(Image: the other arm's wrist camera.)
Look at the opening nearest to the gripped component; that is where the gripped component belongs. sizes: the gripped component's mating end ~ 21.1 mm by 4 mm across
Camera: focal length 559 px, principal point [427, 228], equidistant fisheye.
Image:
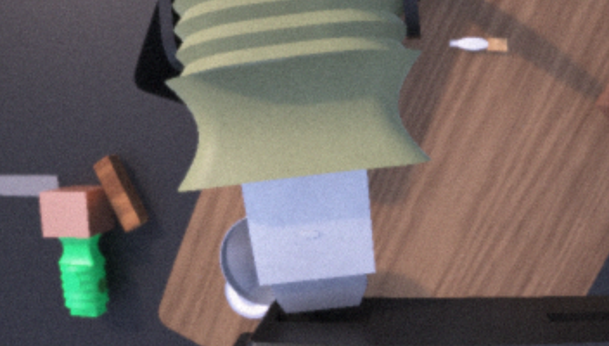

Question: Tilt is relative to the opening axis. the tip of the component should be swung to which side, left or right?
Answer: left
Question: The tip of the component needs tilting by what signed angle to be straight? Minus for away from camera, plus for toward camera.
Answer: -6°
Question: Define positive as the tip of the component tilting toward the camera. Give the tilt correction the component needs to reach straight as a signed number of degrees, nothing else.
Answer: -6
